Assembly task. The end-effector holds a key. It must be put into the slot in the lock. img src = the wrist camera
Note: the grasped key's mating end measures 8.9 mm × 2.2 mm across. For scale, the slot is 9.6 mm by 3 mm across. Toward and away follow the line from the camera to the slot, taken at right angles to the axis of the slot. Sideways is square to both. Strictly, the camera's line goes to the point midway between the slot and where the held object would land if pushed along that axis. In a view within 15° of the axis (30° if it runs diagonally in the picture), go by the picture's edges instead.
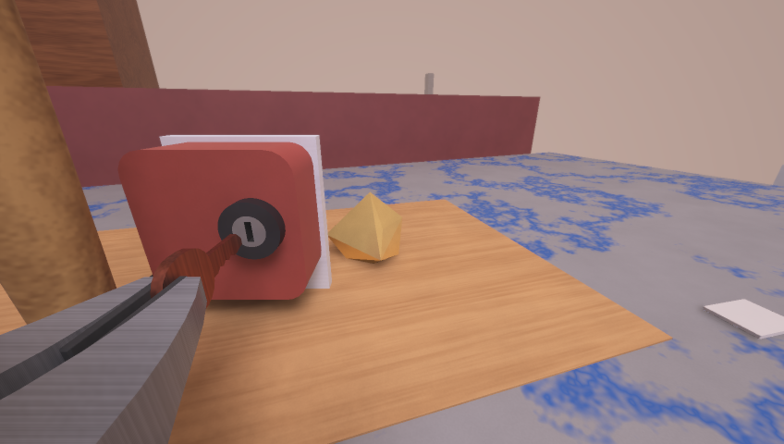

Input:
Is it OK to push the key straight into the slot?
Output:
Yes. It's lined up and straight, so slide it straight in.

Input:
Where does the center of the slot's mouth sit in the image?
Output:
(249, 232)

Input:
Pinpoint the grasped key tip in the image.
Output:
(238, 240)

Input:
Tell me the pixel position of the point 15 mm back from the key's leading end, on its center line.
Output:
(218, 258)

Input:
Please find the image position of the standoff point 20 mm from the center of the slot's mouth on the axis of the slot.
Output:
(225, 252)

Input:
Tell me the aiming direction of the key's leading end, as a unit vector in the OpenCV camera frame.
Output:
[0.00, -0.37, 0.93]

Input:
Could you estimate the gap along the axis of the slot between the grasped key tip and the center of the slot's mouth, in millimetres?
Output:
9.3

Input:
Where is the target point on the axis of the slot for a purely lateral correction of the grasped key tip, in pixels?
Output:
(238, 240)

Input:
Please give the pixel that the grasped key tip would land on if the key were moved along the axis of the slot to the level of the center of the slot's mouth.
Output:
(249, 232)
